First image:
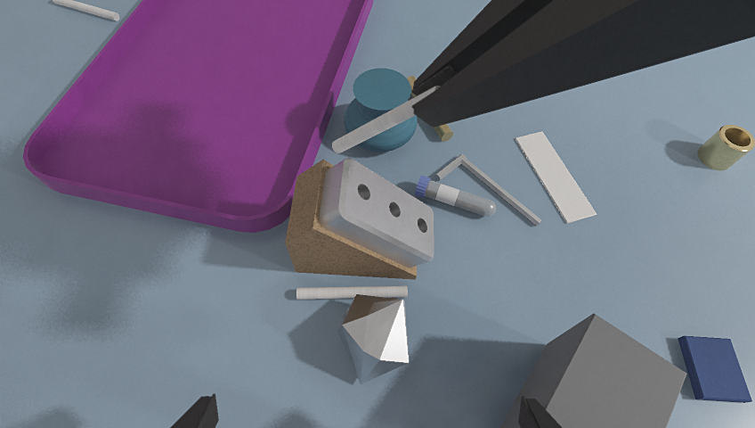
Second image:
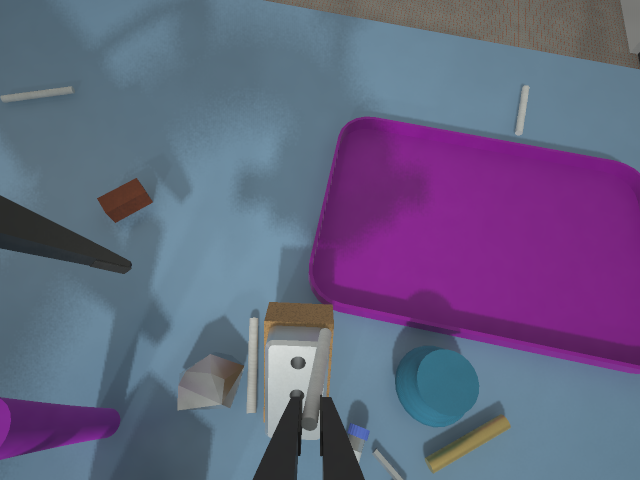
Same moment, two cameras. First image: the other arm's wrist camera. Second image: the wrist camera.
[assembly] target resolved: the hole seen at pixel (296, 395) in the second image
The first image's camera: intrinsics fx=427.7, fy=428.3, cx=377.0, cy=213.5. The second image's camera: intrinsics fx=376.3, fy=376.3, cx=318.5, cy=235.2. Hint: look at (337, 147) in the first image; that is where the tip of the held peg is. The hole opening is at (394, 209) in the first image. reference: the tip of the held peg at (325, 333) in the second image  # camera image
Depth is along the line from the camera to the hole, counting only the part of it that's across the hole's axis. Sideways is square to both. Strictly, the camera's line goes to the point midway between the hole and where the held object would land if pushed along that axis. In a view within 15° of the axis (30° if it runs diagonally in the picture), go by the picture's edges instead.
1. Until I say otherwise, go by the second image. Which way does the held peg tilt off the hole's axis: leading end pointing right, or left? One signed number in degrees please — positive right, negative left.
7
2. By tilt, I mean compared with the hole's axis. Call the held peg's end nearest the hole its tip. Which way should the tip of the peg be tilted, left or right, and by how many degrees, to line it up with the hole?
Left, 7 degrees
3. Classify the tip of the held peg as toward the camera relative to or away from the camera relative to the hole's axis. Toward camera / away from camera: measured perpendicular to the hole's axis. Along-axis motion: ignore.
toward
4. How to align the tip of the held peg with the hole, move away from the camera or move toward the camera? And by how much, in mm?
away, 41.1 mm
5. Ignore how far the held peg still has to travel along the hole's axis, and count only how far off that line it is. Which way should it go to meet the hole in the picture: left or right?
Left
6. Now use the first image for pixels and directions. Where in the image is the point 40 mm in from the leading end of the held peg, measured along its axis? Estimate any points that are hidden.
(401, 113)
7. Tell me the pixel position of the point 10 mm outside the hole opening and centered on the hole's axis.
(409, 202)
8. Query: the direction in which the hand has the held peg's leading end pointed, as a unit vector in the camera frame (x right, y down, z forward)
[-0.69, 0.22, 0.69]
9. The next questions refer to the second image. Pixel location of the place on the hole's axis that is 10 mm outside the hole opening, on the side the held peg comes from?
(295, 409)
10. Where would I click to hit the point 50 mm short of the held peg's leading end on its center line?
(312, 405)
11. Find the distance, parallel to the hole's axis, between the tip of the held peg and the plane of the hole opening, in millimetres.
2.2 mm
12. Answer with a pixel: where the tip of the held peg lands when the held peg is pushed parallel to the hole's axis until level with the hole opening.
(325, 331)
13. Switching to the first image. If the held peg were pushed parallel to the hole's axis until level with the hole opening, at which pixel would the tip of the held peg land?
(334, 149)
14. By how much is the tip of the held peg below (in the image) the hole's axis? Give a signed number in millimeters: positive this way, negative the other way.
-39.3
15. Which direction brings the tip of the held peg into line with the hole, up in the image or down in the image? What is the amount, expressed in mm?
down, 39.3 mm
